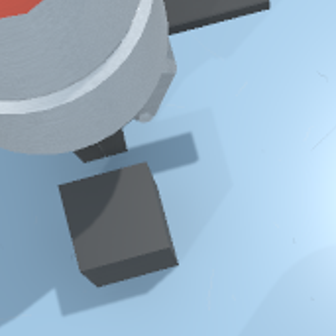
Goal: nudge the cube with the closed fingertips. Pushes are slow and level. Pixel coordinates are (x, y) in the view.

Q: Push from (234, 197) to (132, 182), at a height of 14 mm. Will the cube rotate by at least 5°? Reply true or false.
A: true
